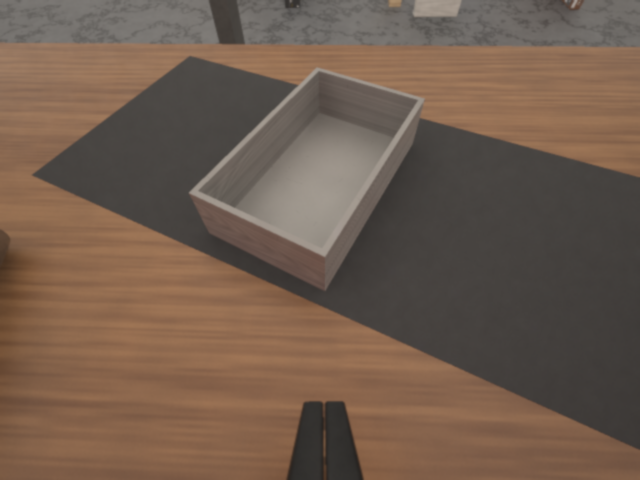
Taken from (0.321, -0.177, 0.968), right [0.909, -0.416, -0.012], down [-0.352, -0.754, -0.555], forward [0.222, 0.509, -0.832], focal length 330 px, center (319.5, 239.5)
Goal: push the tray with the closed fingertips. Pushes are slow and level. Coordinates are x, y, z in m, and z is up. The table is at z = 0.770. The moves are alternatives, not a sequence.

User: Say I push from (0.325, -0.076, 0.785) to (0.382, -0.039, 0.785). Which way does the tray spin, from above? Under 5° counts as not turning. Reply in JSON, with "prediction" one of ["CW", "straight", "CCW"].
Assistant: {"prediction": "CCW"}

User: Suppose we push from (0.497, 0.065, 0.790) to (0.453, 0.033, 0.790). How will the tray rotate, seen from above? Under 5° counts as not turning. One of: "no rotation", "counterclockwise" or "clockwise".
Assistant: no rotation

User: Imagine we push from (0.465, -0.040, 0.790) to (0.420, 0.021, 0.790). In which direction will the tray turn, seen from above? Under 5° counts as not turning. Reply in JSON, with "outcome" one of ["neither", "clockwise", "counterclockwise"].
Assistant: {"outcome": "counterclockwise"}

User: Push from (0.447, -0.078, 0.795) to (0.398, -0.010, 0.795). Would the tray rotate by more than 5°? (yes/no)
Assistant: no

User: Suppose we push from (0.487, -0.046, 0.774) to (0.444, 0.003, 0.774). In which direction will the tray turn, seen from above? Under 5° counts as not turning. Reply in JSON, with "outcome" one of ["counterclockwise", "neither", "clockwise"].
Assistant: {"outcome": "counterclockwise"}
